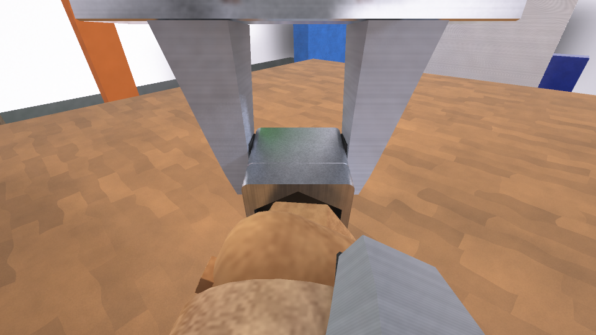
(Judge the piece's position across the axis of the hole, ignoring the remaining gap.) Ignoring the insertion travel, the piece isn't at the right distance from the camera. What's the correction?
Move it farther from the camera.

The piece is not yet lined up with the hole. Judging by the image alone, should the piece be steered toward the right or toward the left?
Toward the left

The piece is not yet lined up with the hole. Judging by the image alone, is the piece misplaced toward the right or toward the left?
Toward the right

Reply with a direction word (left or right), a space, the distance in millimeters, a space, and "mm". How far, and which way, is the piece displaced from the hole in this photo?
right 2.0 mm

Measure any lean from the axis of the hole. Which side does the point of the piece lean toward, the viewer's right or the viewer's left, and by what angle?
The viewer's right, 10°
